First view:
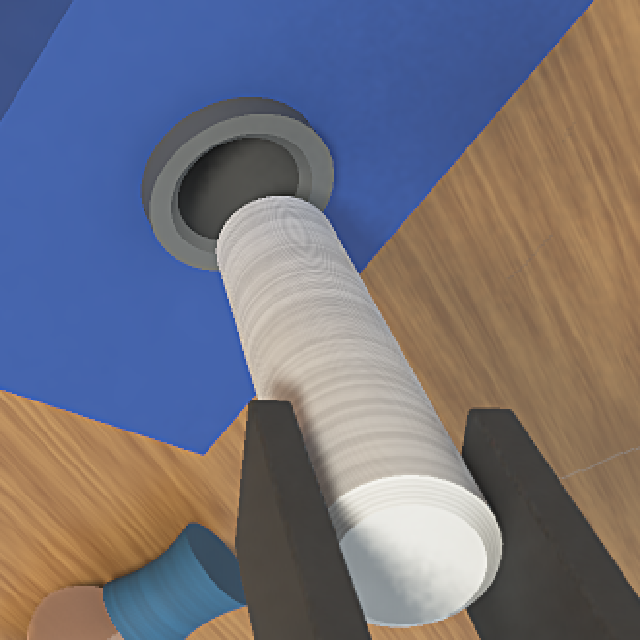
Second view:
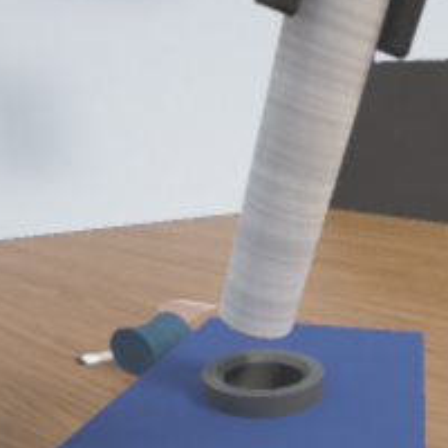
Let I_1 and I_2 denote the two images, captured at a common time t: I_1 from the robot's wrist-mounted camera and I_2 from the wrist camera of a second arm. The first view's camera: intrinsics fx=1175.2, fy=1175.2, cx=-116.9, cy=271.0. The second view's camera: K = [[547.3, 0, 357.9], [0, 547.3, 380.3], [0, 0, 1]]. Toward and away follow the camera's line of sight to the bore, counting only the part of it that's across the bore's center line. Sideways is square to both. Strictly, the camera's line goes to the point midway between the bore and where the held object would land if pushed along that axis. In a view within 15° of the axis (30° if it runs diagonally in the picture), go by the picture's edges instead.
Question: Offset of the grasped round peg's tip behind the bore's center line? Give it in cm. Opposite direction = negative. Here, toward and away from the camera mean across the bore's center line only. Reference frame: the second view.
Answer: +0.15
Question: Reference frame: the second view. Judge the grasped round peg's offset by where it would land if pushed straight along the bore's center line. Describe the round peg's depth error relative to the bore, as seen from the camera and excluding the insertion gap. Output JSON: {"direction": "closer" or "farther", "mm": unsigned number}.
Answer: {"direction": "farther", "mm": 1.5}
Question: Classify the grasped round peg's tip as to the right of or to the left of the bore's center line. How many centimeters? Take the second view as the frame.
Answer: 0.20 cm left
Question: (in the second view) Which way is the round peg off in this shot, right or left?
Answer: It's off to the left.
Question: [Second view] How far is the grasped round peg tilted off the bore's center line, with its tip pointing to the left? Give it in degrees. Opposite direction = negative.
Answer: +14
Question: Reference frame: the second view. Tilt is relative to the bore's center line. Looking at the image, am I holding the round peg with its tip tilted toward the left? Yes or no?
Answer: Yes
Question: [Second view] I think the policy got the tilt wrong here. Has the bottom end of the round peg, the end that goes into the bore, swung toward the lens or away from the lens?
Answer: away
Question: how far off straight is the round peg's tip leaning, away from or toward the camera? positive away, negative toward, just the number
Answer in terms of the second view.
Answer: +10°
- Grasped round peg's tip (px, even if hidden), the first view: (273, 244)
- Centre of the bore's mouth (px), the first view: (241, 196)
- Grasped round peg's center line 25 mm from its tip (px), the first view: (301, 312)
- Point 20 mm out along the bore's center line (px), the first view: (284, 267)
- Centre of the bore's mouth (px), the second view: (263, 370)
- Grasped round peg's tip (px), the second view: (254, 325)
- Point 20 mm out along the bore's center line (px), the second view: (261, 292)
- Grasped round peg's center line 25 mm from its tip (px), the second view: (279, 229)
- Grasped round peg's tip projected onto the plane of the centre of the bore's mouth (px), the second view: (255, 368)
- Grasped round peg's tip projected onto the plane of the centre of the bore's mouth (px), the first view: (249, 205)
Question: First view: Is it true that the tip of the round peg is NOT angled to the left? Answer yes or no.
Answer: yes
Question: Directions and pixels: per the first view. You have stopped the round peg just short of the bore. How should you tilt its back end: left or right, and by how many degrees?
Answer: Right, 3°
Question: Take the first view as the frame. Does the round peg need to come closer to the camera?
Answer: Yes.
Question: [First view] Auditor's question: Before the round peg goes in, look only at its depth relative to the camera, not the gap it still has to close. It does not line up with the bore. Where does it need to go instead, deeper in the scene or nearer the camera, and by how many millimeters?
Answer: Nearer the camera, 2.5 mm
